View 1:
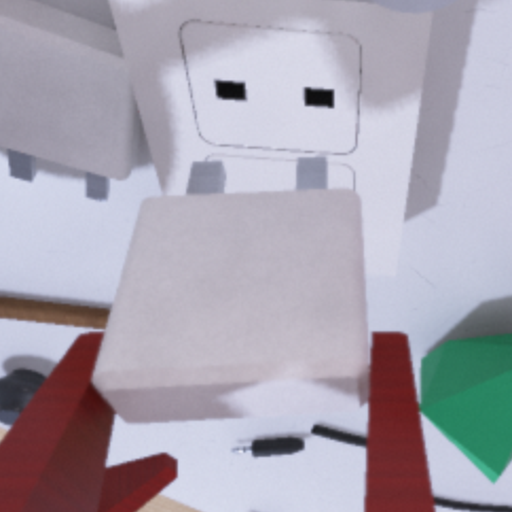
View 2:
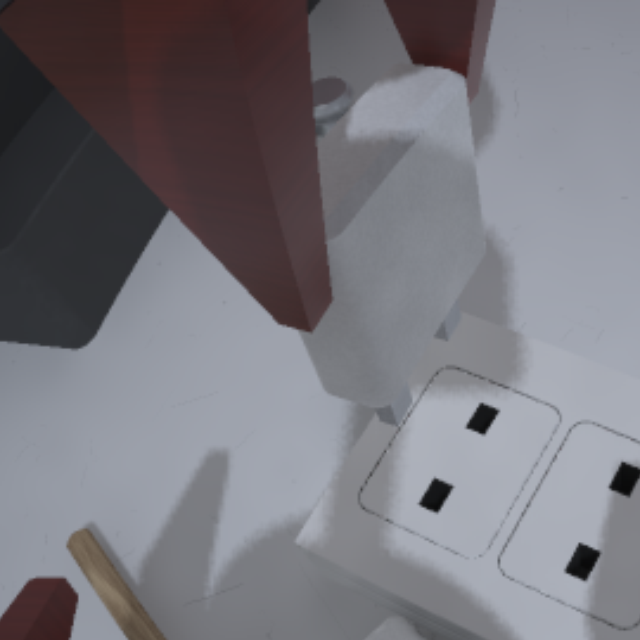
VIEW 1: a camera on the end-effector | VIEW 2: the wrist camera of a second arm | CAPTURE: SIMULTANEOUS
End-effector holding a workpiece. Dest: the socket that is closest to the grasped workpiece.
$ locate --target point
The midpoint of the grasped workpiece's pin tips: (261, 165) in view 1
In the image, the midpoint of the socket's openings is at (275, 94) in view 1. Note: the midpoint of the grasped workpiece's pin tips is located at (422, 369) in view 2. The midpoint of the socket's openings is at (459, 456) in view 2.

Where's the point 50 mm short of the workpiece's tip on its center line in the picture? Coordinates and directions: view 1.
(241, 358)
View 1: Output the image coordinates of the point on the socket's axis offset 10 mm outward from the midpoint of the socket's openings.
(270, 118)
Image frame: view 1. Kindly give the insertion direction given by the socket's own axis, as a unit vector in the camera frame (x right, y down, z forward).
[0.00, -0.80, 0.60]
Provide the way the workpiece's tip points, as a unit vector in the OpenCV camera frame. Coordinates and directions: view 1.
[-0.07, -0.79, 0.61]
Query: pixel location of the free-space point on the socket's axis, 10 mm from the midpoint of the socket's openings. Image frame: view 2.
(453, 435)
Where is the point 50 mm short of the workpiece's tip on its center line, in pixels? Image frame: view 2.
(372, 174)
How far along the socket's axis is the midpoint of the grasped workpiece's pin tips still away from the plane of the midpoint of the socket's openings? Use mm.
32.3 mm
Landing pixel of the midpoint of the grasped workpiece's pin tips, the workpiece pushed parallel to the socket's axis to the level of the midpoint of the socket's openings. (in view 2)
(447, 446)
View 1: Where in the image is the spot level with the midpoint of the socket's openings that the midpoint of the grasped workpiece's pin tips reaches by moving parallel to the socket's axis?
(278, 80)
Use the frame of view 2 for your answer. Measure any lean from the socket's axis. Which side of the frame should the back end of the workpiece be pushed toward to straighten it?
Left
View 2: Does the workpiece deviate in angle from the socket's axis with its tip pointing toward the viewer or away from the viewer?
Toward
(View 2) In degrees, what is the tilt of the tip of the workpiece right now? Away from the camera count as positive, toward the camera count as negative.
-3°
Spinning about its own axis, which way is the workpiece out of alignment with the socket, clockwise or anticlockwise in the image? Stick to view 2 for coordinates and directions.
It's out anticlockwise.
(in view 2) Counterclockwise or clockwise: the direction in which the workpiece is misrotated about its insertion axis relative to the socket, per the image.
counterclockwise
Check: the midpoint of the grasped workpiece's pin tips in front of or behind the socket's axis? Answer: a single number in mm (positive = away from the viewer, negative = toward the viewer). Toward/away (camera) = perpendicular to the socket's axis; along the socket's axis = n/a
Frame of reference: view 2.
3.5
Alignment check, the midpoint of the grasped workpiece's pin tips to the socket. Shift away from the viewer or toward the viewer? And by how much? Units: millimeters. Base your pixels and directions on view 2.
Toward, 3.5 mm
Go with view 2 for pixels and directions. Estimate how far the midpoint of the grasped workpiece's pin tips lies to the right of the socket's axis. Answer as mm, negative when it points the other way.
-1.9
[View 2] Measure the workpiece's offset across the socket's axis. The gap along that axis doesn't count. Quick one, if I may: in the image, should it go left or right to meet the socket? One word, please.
right
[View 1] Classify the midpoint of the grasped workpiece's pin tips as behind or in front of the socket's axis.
In front
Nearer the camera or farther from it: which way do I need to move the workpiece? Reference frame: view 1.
Farther from it.
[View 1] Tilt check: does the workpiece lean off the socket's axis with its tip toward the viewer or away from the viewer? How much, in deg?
Away, 2°
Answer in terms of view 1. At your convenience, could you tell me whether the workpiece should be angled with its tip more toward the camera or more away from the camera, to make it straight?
Toward
